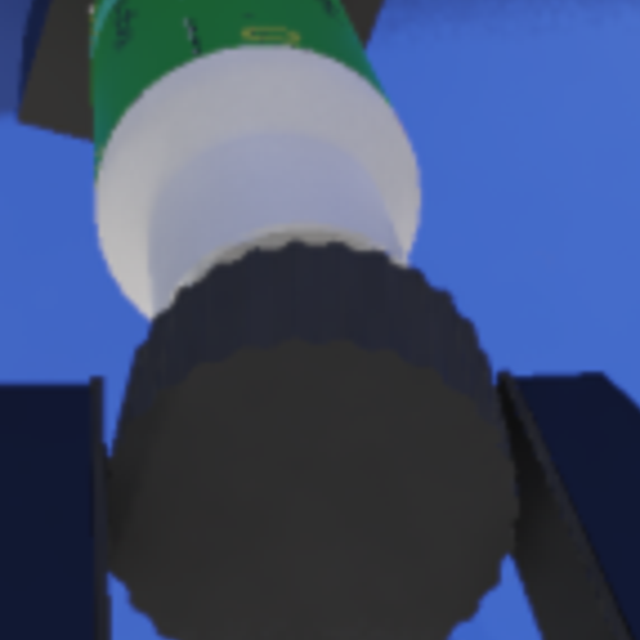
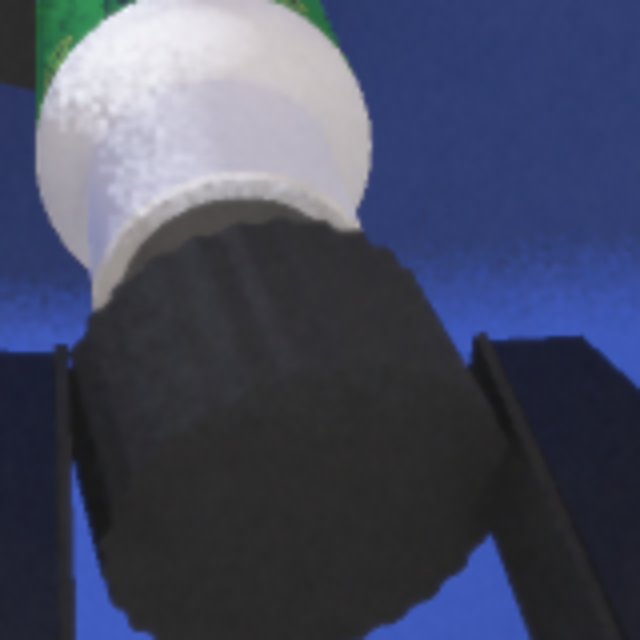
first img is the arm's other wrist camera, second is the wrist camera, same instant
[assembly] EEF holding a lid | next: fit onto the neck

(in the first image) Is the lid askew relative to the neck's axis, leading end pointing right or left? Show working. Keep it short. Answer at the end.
Leading end at [310, 409]
10 mm back along its center line: [309, 483]
If it were straight, that would be at [330, 495]
The difference has a component of 17.9 px left
At about 15.39 px/mm, that's 17.9 / 15.39 = 1.2 mm
Its rear end leans asin(1.2 / 10) = 7° that way, so its leading end points right
Answer: Right
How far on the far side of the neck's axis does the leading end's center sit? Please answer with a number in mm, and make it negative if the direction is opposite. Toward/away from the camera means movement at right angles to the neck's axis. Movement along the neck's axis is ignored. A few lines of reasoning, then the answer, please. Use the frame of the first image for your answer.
The first image: leading end at [310, 409], neck at [293, 346]
The second image: leading end at [249, 375], neck at [235, 299]
Let g be the gap along the axis, d the offset away from the first image's camera, and s the offset to the right in the first image
s ≈ 0.1 mm
In the first image it looks 4.7 mm out along the axis: 0.55 g + 0.84 d = 4.7
In the second image it looks 5.4 mm out along the axis: 0.54 g - 0.84 d + 0.04 s = 5.4
Solving: g = 9.3 mm, d = -0.5 mm
Answer: -0.5
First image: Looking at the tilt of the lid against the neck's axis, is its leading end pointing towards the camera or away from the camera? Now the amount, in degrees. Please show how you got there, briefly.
If it were straight, the lid would be seen about 36° from end-on
It's seen about 29° from end-on
Its rear end leans 36 - 29 = 7° towards the camera, so its leading end points away from the camera
Answer: Away, 7°
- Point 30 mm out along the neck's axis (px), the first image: [355, 609]
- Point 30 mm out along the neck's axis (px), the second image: [291, 571]
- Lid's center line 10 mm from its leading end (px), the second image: [289, 473]
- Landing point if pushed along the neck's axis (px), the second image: [235, 304]
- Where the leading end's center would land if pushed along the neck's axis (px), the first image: [293, 341]
